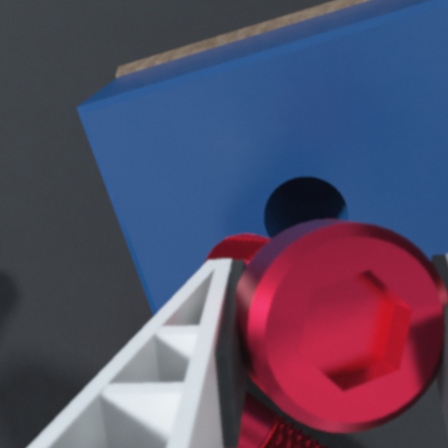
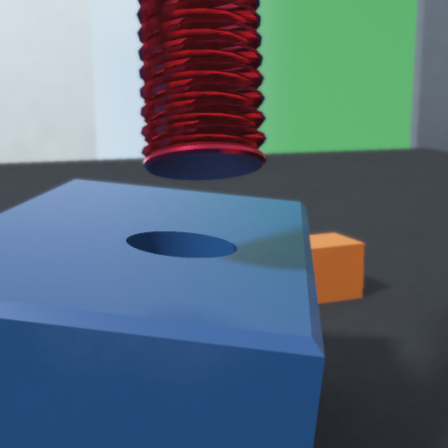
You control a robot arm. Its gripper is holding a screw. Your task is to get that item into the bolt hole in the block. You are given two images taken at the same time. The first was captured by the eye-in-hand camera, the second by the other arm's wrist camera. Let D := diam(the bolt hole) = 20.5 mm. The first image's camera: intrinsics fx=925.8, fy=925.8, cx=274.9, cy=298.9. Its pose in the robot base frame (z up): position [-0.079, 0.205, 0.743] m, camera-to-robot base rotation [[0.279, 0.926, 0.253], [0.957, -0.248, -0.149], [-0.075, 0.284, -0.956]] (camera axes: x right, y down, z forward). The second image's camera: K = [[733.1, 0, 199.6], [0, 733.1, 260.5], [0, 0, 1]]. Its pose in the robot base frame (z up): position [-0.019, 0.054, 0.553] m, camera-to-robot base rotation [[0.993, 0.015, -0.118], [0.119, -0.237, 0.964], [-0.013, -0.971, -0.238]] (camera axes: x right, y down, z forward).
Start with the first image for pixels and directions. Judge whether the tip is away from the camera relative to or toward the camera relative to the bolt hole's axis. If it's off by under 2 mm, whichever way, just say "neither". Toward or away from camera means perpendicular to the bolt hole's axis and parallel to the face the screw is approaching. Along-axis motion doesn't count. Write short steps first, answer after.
The first image: tip at (243, 275), bolt hole at (306, 217)
The second image: tip at (205, 167), bolt hole at (181, 243)
Let g be the gap along the axis, d the offset away from the first image's camera, and s the offset to the right in the first image
s ≈ -12.5 mm
In the first image it looks 14.0 mm out along the axis: 0.29 g + 0.95 d + 0.09 s = 14.0
In the second image it looks 12.2 mm out along the axis: 0.97 g - 0.12 d + 0.19 s = 12.2
Solving: g = 16.4 mm, d = 10.9 mm
Answer: Away
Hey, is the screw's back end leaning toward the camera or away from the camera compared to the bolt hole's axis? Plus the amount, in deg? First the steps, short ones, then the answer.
Tip at (243, 275)
50 mm back along its center line: (299, 303)
If it were straight, that would be at (220, 373)
The difference has a component of 72.6 px toward the camera
At about 5.14 px/mm, that's 72.6 / 5.14 = 14.1 mm
Its back end leans asin(14.1 / 50) = 16° that way, so its tip points away from the camera
Answer: Toward, 16°
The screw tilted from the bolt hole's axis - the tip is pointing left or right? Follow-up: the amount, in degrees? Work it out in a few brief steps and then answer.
Tip at (243, 275)
50 mm back along its center line: (299, 303)
If it were straight, that would be at (220, 373)
The difference has a component of 67.8 px right
At about 5.65 px/mm, that's 67.8 / 5.65 = 12.0 mm
Its back end leans asin(12.0 / 50) = 14° that way, so its tip points left
Answer: Left, 14°
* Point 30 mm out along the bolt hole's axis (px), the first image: (303, 259)
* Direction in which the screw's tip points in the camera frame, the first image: [-0.23, -0.12, 0.96]
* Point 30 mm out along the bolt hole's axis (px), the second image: (195, 75)
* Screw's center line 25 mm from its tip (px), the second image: (198, 14)
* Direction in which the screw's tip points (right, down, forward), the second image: [0.04, 0.99, -0.11]
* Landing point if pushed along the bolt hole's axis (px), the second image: (196, 268)
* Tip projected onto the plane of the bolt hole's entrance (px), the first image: (248, 252)
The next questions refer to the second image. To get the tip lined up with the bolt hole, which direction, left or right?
Left
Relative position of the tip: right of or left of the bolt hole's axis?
Right
